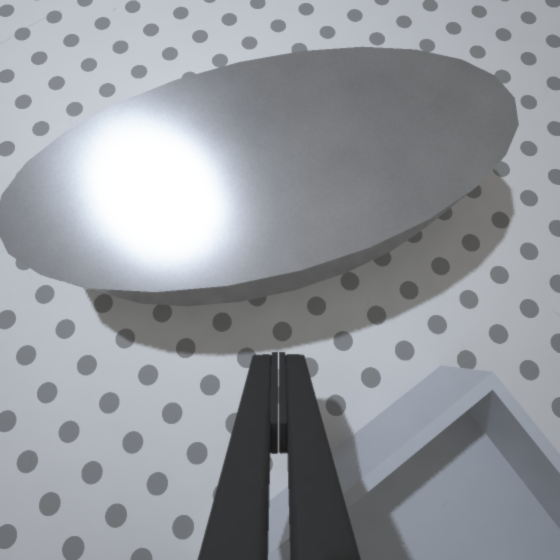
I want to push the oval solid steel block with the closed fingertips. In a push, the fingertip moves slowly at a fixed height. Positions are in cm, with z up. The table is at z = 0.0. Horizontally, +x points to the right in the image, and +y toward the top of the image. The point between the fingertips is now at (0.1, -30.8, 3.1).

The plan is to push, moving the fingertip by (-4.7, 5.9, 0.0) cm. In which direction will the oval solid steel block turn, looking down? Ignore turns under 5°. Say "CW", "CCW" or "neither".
CW

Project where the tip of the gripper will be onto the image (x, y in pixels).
(155, 204)

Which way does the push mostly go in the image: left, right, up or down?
up

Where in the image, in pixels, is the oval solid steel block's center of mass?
(269, 185)

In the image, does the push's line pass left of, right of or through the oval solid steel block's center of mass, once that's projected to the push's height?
Left of it

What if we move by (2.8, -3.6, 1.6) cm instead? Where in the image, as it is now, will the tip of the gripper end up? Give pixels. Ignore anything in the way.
(381, 505)
